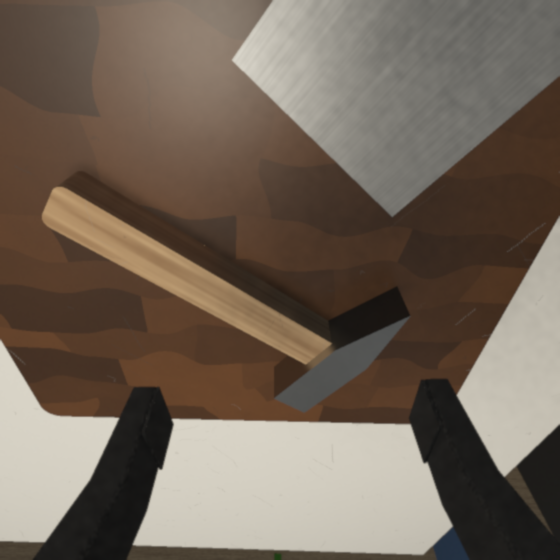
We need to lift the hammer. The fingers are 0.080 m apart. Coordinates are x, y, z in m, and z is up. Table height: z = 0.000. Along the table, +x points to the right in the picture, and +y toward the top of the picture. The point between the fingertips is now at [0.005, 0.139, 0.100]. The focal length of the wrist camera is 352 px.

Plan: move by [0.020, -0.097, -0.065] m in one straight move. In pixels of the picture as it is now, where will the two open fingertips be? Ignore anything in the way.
[253, 406] and [379, 402]

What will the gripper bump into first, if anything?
Nothing
